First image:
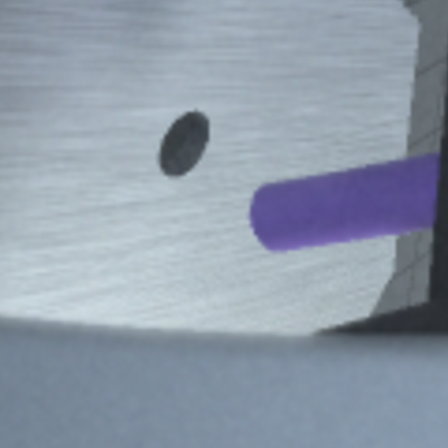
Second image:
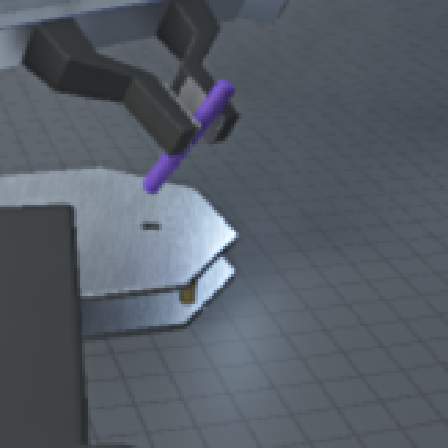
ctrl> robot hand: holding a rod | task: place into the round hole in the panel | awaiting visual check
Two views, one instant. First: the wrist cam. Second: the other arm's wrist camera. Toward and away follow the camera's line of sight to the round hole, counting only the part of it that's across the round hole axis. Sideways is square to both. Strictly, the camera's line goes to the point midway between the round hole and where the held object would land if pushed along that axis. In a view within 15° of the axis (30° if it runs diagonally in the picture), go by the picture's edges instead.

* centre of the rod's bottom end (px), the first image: [263, 219]
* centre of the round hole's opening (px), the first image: [184, 144]
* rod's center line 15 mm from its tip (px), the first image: [420, 192]
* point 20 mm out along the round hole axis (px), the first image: [368, 245]
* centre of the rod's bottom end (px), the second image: [147, 190]
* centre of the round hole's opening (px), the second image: [151, 226]
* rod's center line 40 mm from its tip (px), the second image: [226, 87]
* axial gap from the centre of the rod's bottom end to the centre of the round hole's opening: 11.1 mm
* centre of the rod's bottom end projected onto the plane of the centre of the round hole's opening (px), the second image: [146, 223]
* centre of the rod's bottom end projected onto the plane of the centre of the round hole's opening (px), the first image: [166, 163]
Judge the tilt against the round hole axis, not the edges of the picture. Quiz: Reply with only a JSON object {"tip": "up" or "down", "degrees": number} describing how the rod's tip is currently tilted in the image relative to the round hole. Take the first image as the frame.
{"tip": "down", "degrees": 30}
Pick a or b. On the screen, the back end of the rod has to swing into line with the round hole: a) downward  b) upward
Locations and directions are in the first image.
a
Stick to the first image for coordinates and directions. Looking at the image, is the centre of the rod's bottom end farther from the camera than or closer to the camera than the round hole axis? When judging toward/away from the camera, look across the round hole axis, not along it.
closer
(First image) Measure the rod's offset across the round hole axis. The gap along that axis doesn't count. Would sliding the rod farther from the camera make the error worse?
No
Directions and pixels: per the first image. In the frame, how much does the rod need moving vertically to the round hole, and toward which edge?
2.2 mm, toward the top edge
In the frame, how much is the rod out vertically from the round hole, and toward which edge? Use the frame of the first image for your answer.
2.2 mm, toward the bottom edge
